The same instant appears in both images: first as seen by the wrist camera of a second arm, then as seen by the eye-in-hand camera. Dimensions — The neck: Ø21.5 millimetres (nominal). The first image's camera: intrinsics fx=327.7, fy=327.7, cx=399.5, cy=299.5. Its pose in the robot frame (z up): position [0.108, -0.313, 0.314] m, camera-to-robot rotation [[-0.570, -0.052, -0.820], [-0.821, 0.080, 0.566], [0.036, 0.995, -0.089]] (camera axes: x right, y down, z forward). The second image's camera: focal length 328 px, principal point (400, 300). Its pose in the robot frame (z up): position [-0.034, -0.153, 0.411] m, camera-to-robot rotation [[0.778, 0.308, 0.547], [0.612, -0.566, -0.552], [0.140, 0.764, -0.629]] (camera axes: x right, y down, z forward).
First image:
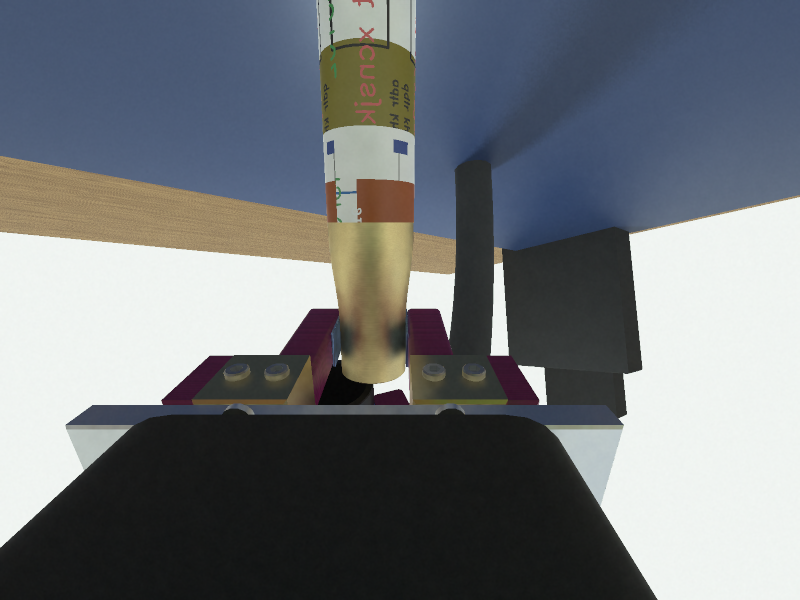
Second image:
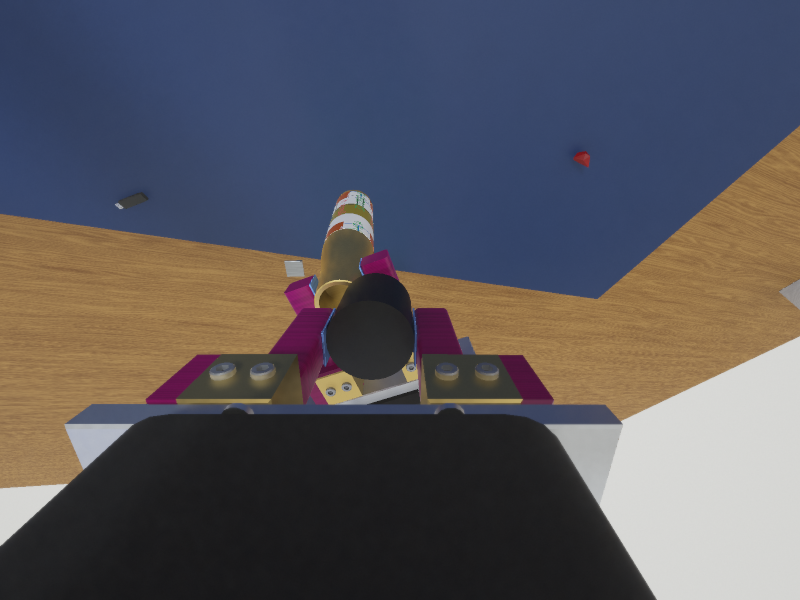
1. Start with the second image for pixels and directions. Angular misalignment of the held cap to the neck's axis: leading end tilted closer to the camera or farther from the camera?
Farther
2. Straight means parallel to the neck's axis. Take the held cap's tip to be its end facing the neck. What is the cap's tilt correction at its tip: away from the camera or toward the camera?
The tip needs 12° toward the camera.
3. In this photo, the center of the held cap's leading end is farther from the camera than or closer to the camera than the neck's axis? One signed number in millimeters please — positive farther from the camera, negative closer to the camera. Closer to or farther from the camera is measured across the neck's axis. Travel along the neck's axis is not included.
-2.0
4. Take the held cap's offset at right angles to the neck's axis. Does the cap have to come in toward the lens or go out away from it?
out
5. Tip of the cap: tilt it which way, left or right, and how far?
6° to the left
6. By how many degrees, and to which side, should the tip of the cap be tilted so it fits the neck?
6° to the left
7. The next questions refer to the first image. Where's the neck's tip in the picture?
(373, 369)
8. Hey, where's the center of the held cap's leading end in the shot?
(332, 384)
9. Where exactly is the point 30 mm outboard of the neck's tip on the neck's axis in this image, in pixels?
(375, 446)
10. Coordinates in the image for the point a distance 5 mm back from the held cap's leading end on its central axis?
(334, 395)
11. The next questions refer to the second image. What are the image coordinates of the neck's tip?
(341, 303)
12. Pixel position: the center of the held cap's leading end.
(376, 305)
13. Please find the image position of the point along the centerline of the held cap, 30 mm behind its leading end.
(370, 341)
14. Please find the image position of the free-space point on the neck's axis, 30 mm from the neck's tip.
(334, 355)
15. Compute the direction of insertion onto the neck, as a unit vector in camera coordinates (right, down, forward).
[-0.08, -0.54, 0.84]
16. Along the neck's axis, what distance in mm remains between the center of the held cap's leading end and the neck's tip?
3.2 mm
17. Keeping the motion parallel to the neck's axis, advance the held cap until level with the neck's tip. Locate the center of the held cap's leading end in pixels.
(376, 301)
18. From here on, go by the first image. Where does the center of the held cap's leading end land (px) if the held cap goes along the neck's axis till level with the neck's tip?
(332, 375)
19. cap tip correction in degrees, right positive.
2
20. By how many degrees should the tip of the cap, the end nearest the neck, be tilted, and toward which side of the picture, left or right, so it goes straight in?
2° to the right
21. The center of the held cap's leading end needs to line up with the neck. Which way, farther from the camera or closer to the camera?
Farther
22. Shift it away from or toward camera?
Away
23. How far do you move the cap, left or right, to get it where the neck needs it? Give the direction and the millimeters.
13.8 mm right
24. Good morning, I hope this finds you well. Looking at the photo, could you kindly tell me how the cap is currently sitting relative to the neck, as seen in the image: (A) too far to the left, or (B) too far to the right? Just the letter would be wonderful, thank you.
A
